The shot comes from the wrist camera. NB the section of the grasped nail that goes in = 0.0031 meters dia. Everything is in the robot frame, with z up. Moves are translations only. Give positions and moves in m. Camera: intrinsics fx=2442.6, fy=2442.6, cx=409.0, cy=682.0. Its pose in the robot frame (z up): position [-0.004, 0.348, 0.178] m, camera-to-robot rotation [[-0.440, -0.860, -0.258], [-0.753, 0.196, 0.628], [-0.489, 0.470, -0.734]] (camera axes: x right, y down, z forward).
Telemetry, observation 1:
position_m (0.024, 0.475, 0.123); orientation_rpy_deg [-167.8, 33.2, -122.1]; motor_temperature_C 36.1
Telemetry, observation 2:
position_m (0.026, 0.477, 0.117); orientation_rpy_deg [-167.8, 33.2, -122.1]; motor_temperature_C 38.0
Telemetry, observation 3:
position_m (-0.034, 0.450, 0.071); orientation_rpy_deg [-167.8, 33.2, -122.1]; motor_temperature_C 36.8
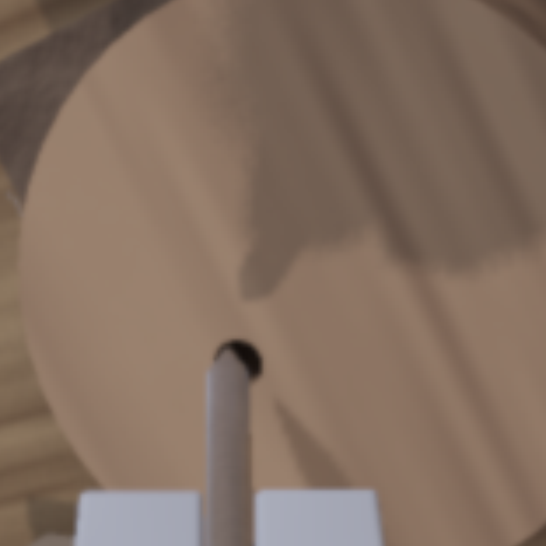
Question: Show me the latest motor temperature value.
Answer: 36.8 C
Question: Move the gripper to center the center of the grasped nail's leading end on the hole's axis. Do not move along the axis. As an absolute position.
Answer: (-0.036, 0.451, 0.071)
